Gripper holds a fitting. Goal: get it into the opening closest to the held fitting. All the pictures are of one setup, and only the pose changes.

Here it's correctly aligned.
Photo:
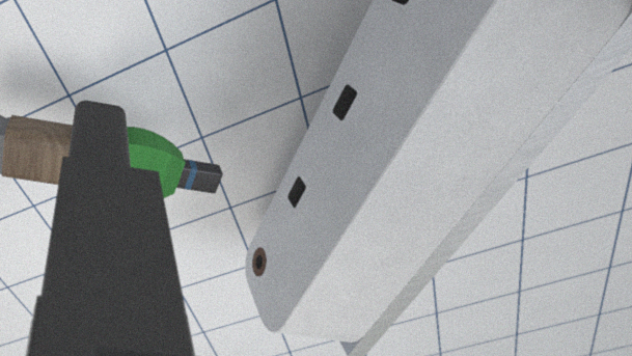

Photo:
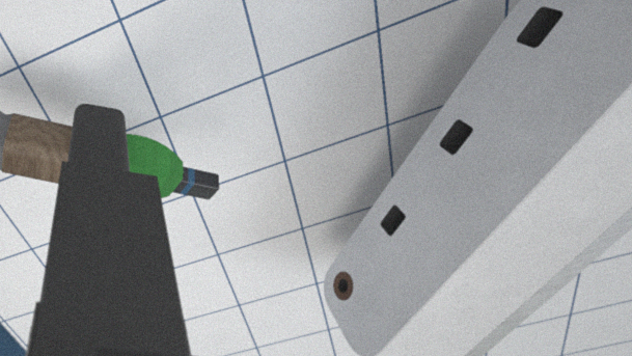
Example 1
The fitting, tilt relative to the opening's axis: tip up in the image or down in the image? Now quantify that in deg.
2° down

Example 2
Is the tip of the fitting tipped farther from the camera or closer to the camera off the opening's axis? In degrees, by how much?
1° farther

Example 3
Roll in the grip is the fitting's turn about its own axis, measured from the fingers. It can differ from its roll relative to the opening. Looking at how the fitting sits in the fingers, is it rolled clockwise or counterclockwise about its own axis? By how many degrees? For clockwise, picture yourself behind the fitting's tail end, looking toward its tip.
25° clockwise
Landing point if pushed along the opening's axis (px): (384, 218)
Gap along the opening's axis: 66 mm

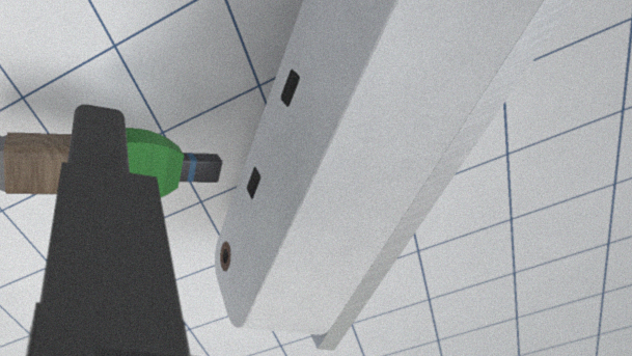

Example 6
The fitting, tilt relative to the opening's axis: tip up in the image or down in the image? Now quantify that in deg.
4° up

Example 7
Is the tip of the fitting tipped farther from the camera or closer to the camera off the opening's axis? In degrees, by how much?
2° farther

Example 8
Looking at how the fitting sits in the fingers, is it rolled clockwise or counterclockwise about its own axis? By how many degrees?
6° counterclockwise
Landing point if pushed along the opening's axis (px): (250, 171)
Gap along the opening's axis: 12 mm

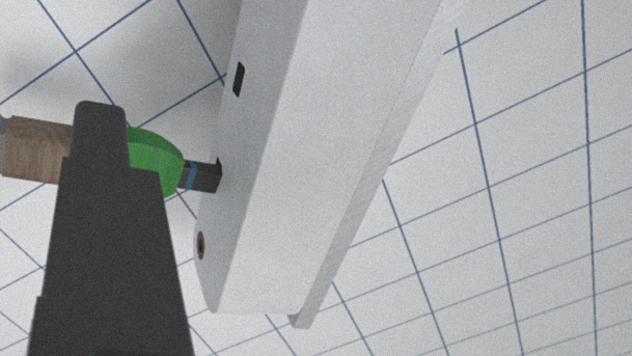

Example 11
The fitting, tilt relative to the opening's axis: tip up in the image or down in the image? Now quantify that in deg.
8° down

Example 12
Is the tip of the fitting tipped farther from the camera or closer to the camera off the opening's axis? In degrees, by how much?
3° farther

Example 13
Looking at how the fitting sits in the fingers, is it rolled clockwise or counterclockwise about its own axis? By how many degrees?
3° counterclockwise
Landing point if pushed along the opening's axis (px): (220, 179)
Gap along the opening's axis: 1 mm

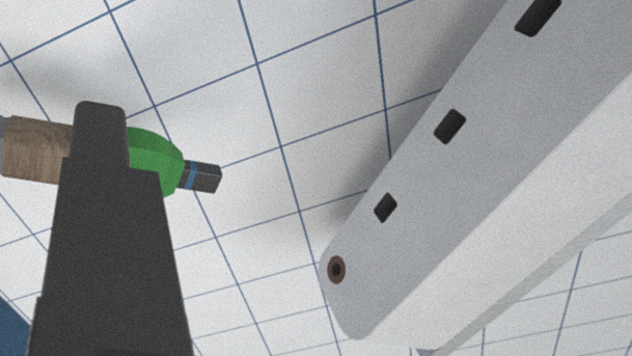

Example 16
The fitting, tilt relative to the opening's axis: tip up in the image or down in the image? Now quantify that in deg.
0°

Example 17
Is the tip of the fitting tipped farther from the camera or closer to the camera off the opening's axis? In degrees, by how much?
0°

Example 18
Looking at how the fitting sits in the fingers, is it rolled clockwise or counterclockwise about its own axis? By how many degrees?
4° clockwise
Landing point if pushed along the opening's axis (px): (385, 206)
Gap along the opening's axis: 64 mm

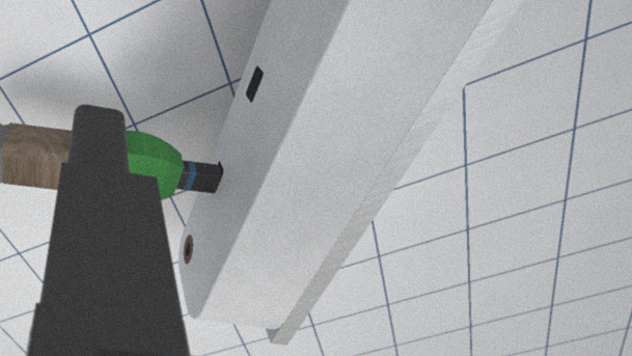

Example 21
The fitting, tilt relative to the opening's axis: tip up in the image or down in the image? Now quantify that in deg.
2° up

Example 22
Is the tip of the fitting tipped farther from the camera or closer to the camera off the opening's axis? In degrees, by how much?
1° closer

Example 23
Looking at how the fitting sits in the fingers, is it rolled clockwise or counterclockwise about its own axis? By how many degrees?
10° clockwise
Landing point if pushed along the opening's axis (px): (218, 179)
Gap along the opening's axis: 0 mm

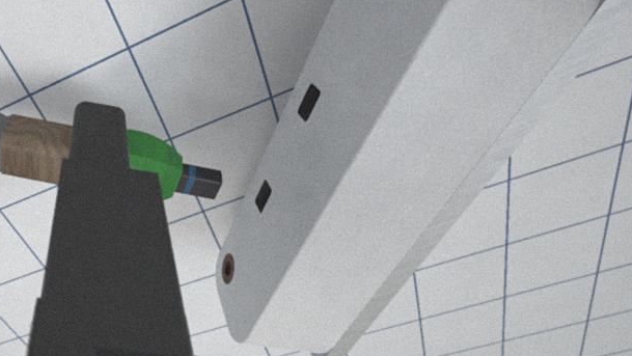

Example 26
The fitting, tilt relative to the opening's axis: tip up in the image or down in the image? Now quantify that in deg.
2° down

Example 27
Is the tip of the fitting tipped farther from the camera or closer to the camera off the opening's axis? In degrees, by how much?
5° closer

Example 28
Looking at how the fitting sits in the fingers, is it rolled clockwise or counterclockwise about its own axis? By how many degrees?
12° clockwise
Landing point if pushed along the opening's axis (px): (261, 192)
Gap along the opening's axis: 15 mm
